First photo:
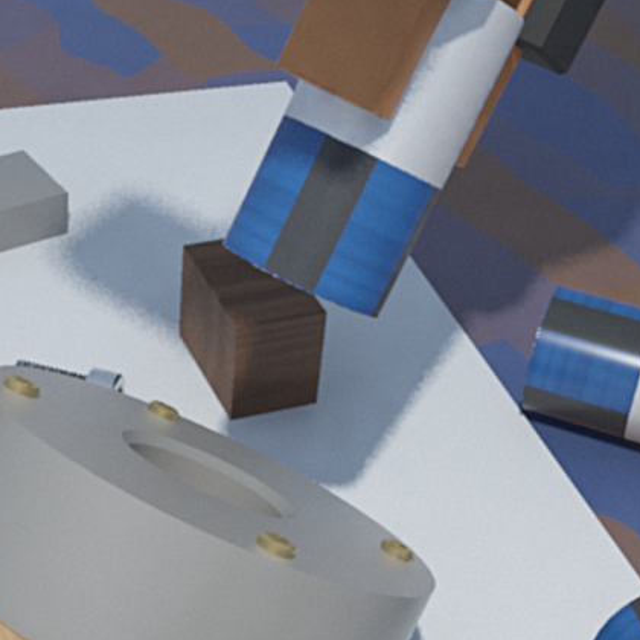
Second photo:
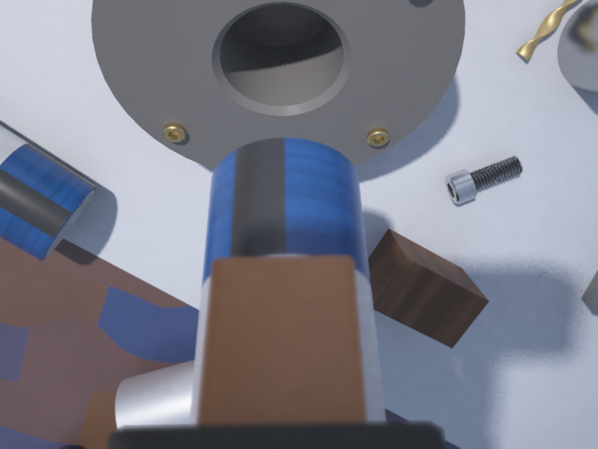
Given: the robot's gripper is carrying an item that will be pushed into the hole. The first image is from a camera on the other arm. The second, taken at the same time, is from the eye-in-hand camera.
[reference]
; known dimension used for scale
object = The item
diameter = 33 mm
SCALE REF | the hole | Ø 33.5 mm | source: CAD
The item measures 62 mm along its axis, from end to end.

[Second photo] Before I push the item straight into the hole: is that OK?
Yes. It's lined up and straight, so slide it straight in.

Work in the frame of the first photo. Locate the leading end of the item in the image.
[299, 281]

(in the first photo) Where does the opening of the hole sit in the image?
[209, 473]

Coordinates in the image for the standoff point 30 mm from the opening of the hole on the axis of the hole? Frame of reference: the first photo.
[274, 334]

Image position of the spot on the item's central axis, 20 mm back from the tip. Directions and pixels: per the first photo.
[345, 186]

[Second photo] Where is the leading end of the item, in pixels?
[285, 186]

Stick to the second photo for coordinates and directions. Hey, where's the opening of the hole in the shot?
[282, 65]

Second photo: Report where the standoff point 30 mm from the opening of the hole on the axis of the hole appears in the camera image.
[284, 149]

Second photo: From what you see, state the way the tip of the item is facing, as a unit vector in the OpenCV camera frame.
[-0.02, -0.83, 0.56]

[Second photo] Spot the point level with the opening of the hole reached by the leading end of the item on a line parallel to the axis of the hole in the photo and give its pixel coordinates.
[282, 65]

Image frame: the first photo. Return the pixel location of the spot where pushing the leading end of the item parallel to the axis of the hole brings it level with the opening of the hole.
[209, 473]
